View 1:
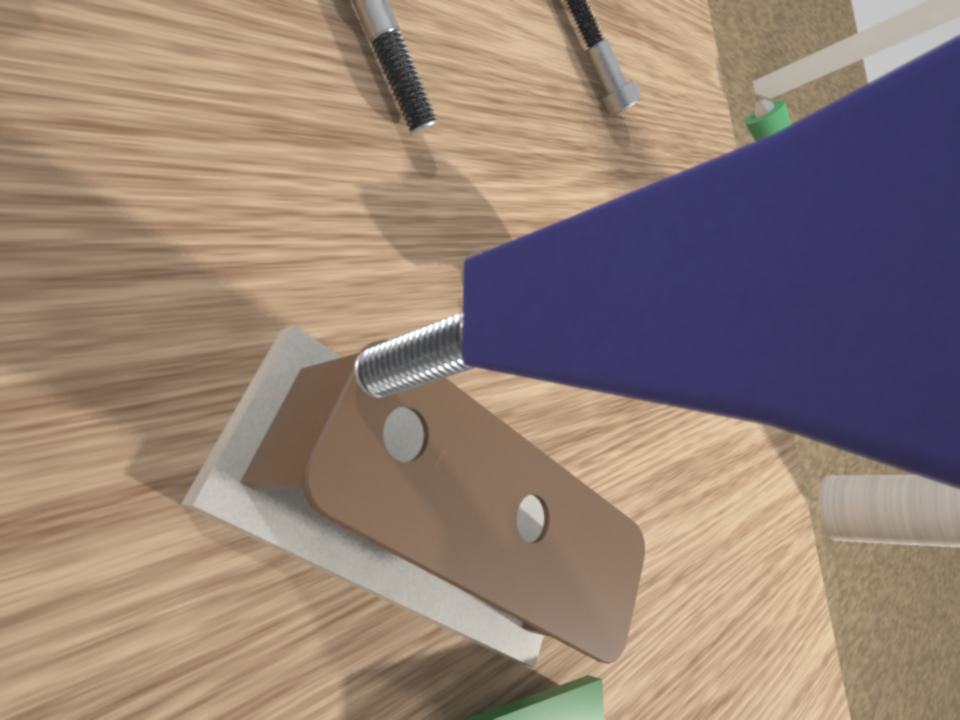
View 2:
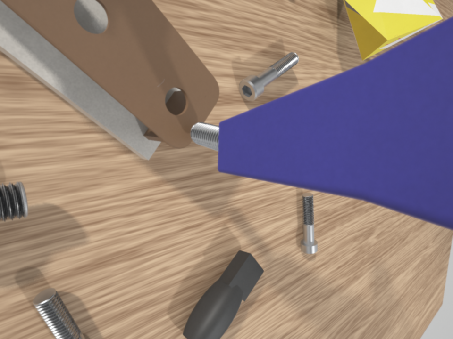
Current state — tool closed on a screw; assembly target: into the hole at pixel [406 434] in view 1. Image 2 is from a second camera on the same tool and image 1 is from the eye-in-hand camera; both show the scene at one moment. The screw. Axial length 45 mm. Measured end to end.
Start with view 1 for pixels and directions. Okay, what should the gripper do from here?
Swing the screw's tail end 5° toward the bottom of the picture and 7° to the near side, pivoting on its tip. Move the screw 10.5 mm toward the bottom of the picture and 7.2 mm to the far side. Then push it straight in.
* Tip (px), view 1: (373, 373)
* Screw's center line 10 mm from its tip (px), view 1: (416, 358)
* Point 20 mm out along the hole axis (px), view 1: (488, 426)
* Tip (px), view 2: (199, 133)
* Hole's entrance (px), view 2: (177, 101)
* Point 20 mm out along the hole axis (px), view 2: (214, 100)
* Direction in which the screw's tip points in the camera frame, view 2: [-0.57, -0.24, 0.79]
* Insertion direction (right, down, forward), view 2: [-0.67, -0.14, 0.73]
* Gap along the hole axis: 3.6 mm
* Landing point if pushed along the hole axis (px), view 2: (193, 132)
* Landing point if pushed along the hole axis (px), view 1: (361, 376)

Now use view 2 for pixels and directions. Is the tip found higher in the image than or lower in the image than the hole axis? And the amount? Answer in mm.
Lower, 10.6 mm

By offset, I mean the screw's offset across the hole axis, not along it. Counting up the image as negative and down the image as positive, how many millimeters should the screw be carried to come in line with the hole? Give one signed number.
-10.6 mm
